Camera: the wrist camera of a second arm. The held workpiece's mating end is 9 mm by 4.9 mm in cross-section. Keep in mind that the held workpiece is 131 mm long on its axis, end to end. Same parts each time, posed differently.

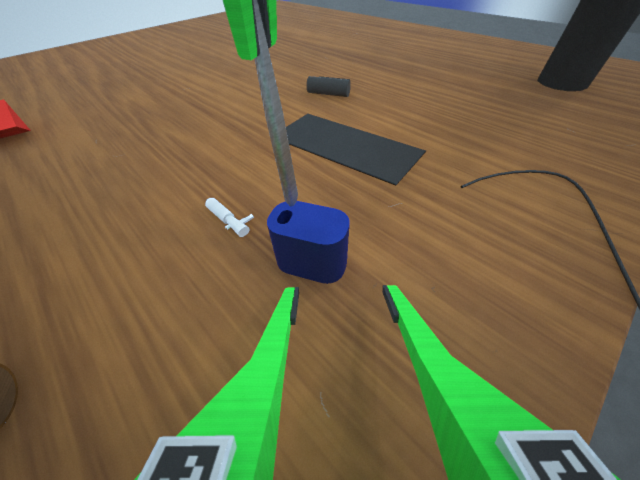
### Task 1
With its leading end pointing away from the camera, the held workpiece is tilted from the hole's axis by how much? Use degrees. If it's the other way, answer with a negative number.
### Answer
-2
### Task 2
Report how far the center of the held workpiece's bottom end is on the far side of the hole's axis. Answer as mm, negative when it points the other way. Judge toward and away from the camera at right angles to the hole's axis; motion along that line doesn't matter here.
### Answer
-3
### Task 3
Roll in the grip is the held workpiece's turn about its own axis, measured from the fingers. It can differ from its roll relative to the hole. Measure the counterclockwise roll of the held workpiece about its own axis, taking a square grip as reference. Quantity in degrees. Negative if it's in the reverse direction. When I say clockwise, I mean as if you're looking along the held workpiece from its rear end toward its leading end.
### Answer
-6
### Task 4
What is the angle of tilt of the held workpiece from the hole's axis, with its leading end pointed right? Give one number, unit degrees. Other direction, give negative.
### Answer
3
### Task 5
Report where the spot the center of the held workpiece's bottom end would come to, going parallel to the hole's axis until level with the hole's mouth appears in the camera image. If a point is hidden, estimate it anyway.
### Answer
x=295, y=219

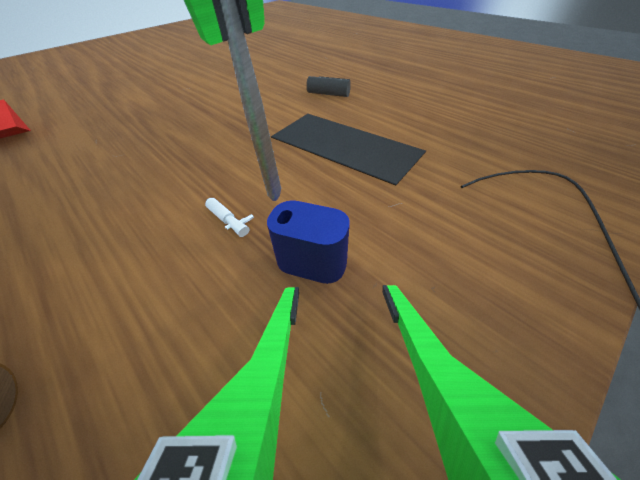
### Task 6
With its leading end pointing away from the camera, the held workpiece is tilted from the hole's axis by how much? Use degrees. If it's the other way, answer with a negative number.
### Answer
3
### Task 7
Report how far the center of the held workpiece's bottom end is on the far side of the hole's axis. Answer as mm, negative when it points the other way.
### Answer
-4
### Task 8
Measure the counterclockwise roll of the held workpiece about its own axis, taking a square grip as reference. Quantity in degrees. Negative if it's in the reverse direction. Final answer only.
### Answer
27
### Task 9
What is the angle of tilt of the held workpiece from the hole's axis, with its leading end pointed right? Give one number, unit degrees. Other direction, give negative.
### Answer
2
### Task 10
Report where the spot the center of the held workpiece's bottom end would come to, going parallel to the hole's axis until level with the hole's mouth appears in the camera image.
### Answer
x=280, y=222

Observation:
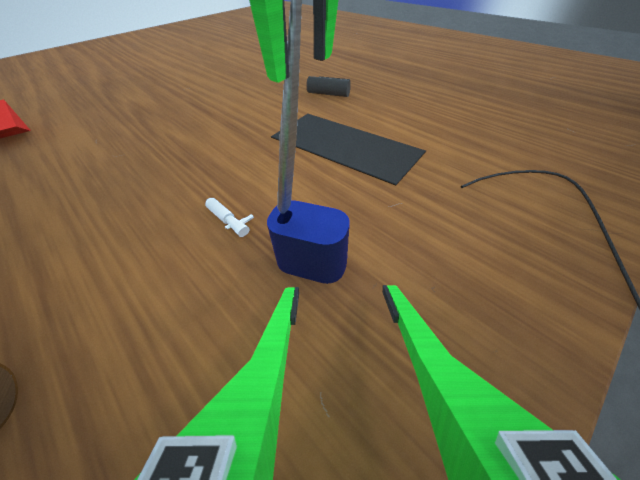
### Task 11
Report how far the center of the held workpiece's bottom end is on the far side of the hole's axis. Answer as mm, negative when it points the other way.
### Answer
0
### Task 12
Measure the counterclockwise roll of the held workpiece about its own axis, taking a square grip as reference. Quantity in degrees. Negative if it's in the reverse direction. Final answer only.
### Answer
2
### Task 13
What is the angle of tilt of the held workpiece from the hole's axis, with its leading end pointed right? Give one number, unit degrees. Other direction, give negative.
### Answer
-10
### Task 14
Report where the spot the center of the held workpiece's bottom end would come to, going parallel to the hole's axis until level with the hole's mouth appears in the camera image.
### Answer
x=284, y=216

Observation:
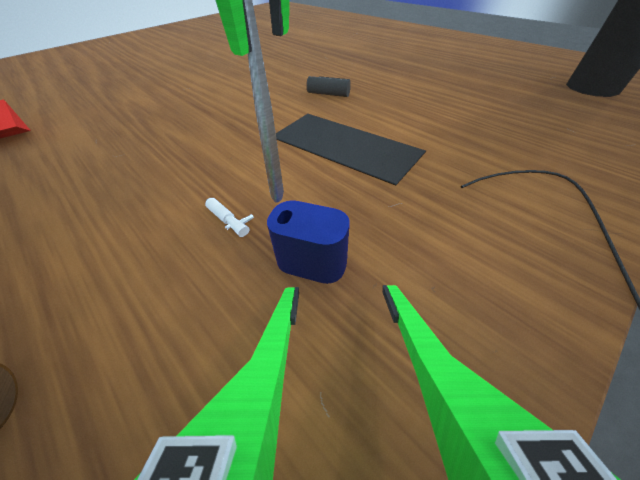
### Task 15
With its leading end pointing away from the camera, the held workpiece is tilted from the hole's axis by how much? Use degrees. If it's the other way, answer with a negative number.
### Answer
-9
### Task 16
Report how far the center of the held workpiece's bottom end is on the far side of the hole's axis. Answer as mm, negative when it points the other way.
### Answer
3
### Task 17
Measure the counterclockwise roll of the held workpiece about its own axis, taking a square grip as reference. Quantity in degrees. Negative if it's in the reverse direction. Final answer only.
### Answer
0
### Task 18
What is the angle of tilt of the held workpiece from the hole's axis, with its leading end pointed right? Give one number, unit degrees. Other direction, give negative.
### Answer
-2
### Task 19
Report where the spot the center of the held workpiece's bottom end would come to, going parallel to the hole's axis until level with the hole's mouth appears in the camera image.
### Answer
x=280, y=213

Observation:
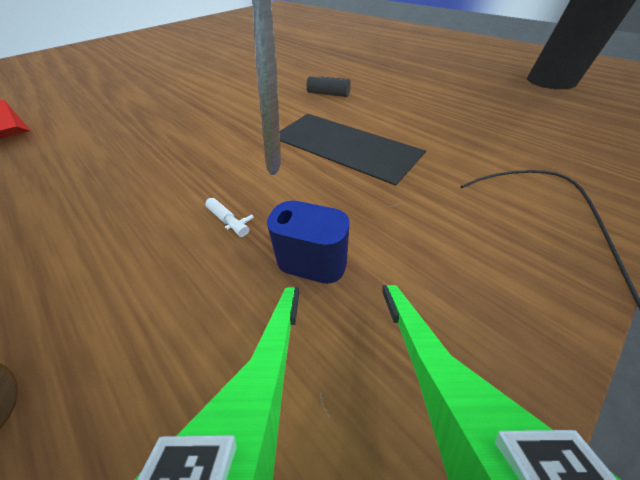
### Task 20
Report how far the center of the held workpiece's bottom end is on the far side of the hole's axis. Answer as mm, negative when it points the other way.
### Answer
1
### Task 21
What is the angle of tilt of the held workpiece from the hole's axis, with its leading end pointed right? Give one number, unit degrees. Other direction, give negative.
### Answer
-6
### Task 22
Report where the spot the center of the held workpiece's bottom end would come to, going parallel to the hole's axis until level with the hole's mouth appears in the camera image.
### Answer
x=282, y=216

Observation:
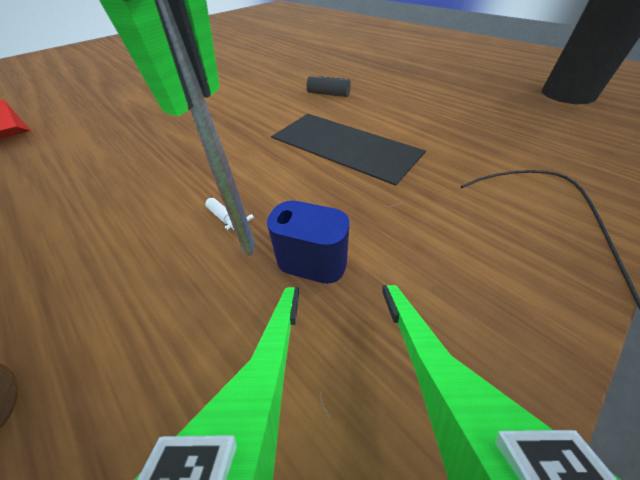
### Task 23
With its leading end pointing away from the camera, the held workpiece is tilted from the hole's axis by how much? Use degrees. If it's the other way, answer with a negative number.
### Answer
0
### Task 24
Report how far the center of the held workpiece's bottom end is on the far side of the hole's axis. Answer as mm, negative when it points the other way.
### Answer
-26
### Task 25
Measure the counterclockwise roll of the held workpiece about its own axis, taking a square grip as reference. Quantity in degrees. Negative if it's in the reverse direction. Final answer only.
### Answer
20
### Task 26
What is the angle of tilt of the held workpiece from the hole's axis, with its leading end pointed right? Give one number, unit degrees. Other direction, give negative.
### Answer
0
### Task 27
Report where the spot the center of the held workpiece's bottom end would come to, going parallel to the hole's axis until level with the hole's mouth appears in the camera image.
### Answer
x=254, y=261
